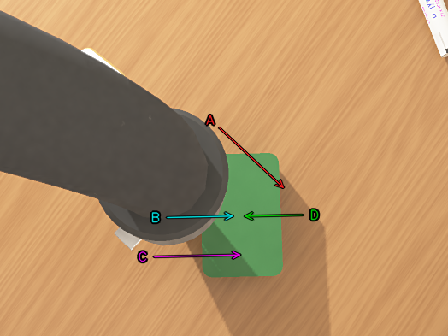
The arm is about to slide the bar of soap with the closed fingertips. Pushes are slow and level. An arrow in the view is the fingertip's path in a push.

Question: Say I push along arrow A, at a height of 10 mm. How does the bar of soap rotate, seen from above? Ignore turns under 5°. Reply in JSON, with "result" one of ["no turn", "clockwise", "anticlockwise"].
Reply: {"result": "clockwise"}
